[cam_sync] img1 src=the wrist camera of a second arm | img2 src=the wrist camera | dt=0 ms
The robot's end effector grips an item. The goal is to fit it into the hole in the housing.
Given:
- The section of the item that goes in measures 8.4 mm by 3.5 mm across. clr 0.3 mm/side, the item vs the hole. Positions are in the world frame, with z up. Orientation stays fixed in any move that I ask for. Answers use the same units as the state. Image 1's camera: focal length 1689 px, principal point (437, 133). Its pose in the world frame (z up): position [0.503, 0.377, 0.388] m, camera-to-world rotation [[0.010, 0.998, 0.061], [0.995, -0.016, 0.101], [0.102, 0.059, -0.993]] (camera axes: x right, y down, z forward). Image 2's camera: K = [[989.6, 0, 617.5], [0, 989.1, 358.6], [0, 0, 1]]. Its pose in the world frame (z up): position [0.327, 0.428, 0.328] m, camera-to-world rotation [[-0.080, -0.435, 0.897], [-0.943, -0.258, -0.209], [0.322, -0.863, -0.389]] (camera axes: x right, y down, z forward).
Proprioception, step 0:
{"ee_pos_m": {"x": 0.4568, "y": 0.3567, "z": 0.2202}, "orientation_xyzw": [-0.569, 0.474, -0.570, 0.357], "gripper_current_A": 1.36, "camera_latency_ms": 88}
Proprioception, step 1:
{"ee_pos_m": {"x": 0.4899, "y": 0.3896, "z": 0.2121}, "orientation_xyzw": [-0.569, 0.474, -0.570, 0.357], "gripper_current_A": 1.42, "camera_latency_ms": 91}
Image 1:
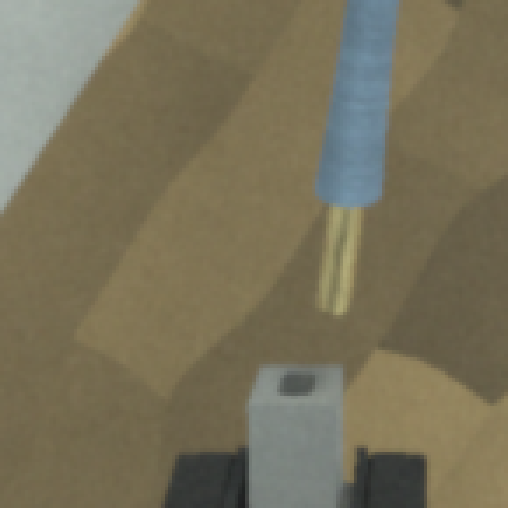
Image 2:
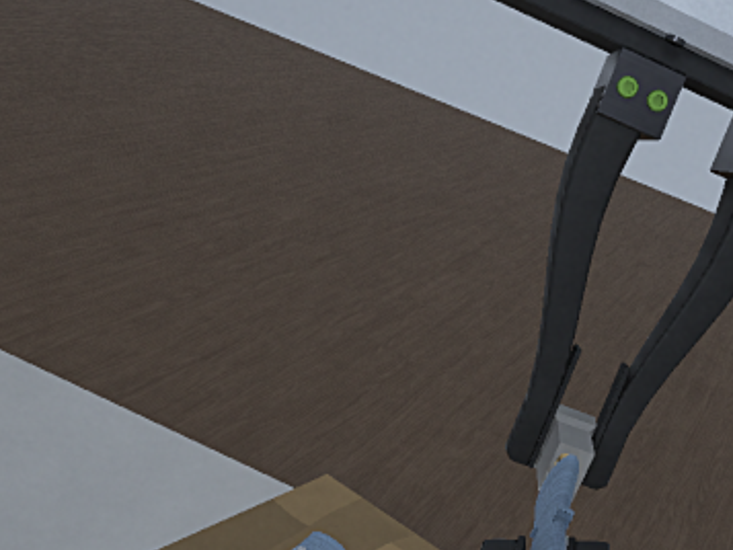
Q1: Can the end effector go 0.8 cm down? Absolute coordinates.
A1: {"x": 0.4899, "y": 0.3896, "z": 0.2041}
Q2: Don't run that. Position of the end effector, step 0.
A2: {"x": 0.4568, "y": 0.3567, "z": 0.2202}
